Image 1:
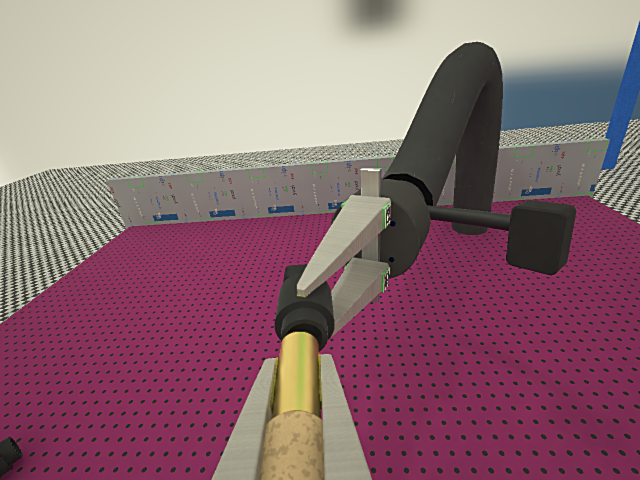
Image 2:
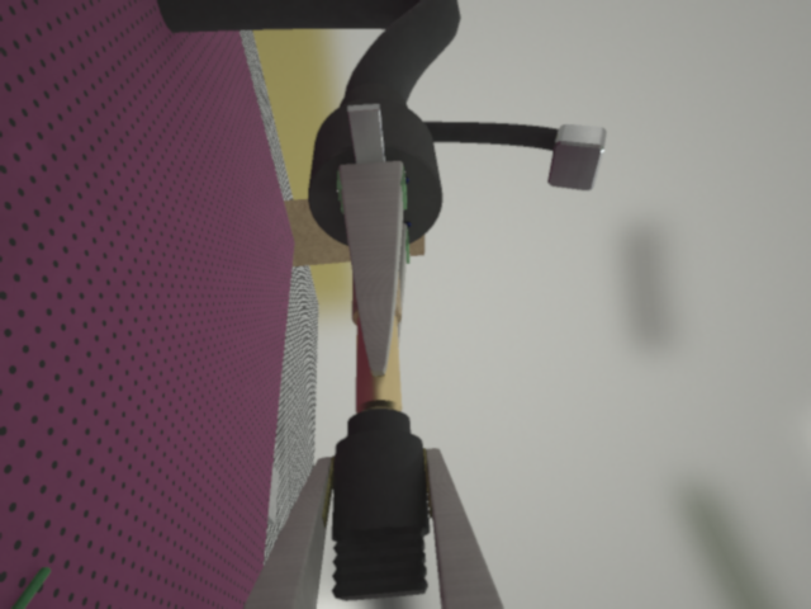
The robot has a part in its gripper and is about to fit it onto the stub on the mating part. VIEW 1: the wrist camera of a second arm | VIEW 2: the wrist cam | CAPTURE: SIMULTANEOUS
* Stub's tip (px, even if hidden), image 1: (299,344)
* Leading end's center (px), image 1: (304,338)
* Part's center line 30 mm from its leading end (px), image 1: (305,305)
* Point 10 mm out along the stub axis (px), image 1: (300,331)
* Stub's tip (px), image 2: (379,414)
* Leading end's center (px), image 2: (378,421)
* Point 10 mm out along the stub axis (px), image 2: (379,437)
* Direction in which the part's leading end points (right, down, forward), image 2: [-0.07, -0.79, 0.61]
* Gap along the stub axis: 4.0 mm
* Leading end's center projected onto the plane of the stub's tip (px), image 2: (378,412)
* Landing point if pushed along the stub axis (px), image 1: (304,343)

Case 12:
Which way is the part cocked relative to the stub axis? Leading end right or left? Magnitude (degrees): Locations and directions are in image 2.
0 degrees

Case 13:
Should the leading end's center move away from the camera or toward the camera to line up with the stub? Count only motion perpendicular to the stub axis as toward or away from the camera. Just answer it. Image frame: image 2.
Away

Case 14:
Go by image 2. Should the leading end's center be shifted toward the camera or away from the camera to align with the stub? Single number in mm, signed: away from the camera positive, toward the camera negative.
2.4

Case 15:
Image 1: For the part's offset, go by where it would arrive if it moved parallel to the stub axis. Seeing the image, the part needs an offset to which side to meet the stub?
The left

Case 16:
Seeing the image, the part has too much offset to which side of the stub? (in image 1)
The right
